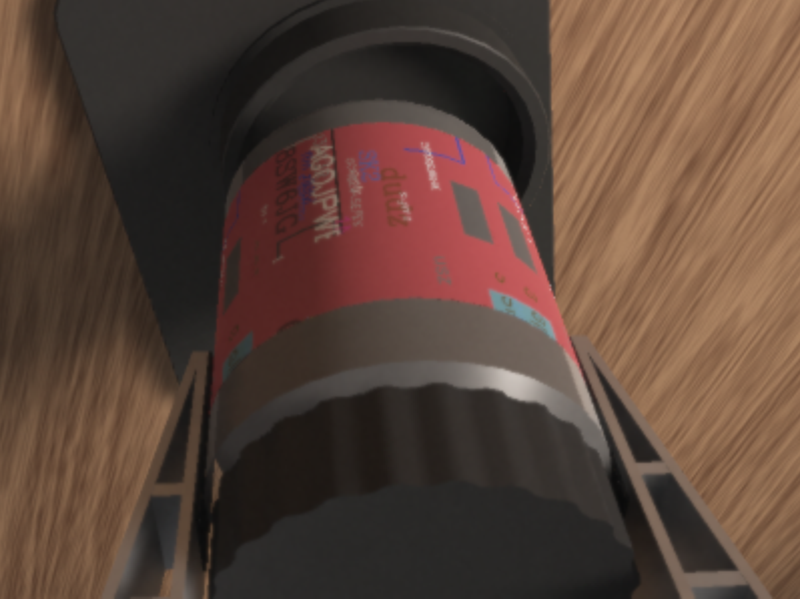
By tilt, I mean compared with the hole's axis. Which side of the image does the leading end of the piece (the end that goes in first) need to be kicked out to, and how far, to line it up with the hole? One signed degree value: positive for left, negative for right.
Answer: 5°
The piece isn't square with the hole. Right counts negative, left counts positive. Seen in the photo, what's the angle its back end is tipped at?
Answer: 5°
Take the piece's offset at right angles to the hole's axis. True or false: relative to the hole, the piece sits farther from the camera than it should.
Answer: True
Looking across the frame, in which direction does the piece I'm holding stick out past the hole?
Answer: To the left.
